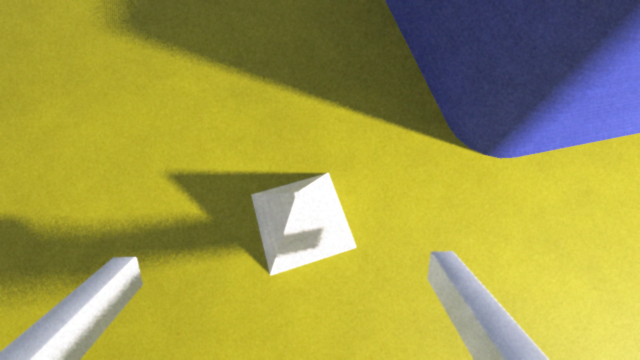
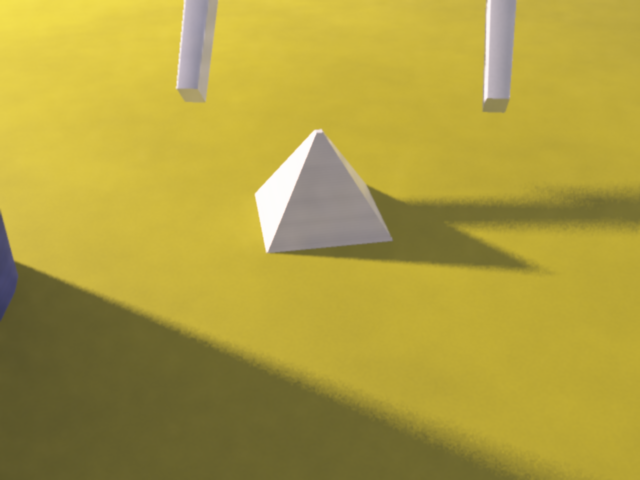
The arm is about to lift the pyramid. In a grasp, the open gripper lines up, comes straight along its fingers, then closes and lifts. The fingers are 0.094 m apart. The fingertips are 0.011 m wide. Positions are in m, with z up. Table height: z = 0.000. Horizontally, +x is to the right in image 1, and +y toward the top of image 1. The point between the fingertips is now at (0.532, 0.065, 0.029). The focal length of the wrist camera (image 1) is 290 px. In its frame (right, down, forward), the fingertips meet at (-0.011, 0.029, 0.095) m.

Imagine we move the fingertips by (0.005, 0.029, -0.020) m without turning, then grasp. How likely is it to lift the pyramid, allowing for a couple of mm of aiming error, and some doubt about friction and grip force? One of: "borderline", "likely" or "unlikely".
borderline

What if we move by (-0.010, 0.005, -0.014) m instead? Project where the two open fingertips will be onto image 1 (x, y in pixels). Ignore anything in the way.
(136, 262) and (386, 257)

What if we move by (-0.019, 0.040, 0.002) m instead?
(115, 160) and (365, 157)
